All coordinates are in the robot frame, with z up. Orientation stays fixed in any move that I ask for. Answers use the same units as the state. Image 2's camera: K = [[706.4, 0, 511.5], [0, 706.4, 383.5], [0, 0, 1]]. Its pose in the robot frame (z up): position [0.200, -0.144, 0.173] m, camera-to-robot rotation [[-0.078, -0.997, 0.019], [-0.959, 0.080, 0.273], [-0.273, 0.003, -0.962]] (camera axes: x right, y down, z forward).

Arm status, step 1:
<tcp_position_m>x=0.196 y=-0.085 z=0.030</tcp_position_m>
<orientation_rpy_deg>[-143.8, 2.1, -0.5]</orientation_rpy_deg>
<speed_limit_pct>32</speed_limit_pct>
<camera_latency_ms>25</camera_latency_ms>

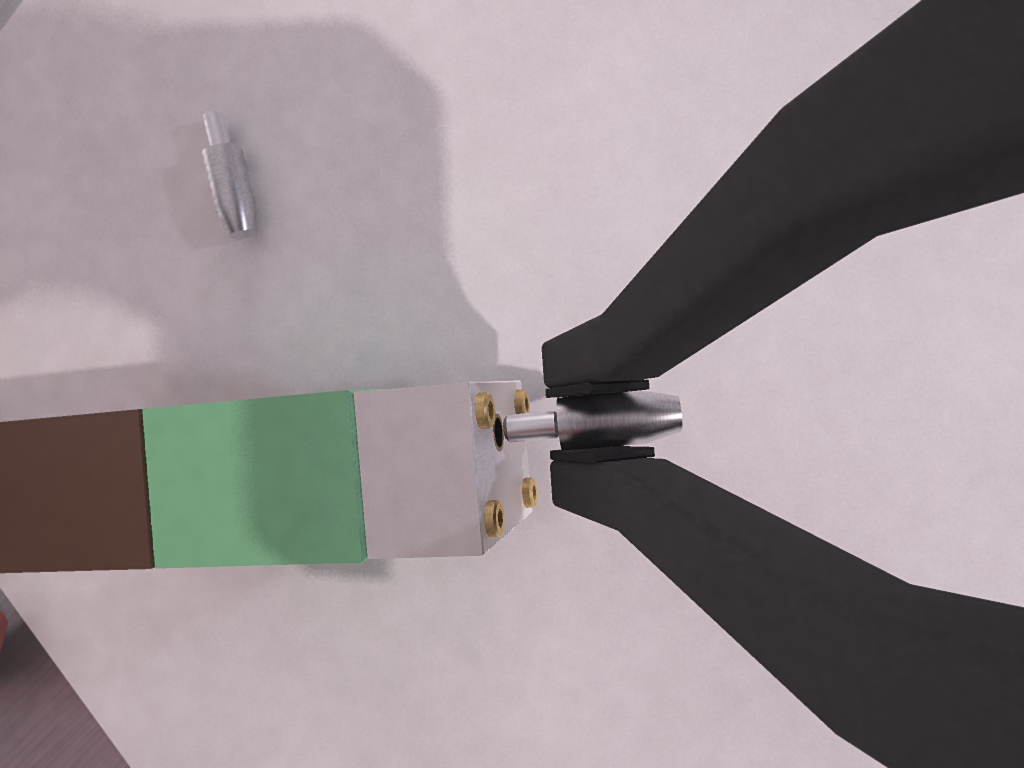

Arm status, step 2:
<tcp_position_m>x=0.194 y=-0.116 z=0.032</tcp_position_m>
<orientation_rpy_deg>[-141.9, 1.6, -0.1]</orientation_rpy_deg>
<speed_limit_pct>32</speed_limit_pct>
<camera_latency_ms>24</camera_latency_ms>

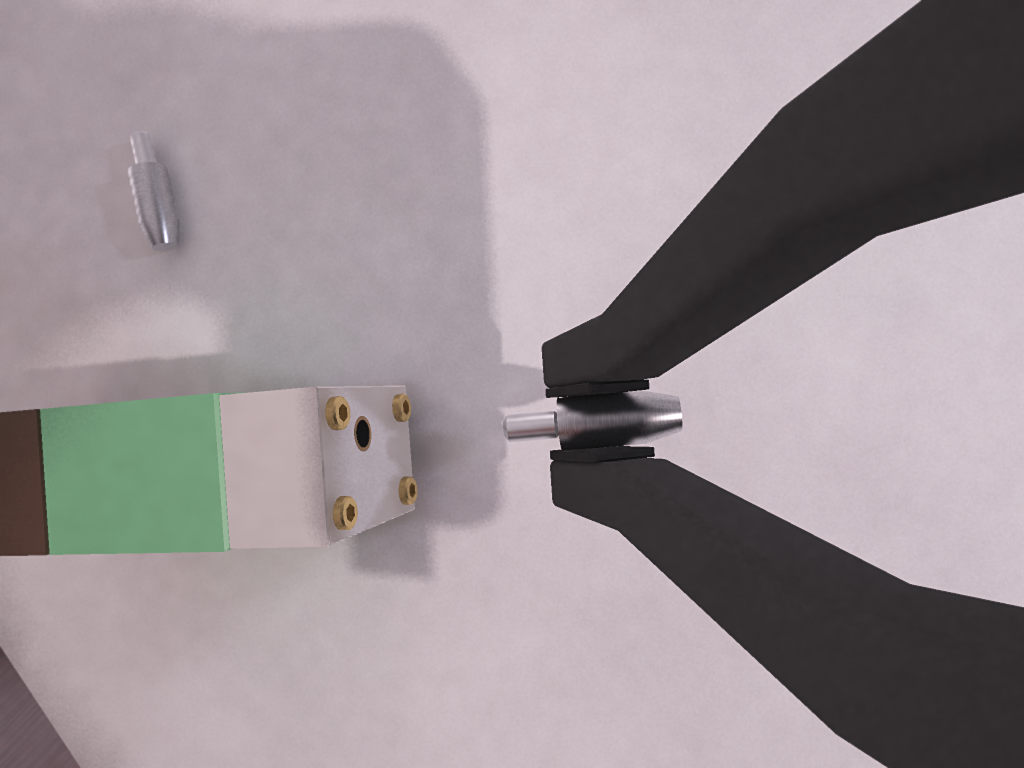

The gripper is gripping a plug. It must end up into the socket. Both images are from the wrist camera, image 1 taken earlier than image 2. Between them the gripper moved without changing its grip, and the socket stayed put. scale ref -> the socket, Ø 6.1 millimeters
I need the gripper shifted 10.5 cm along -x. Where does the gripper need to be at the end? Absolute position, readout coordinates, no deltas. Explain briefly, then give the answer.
Now at x=0.194 y=-0.116 z=0.032
Move by x=-0.105 y=0.000 z=0.000
x: 0.194 - 0.105 = 0.089
y: -0.116 + 0.000 = -0.116
z: 0.032 + 0.000 = 0.032
So: x=0.089 y=-0.116 z=0.032

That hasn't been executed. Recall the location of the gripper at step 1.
x=0.196 y=-0.085 z=0.030
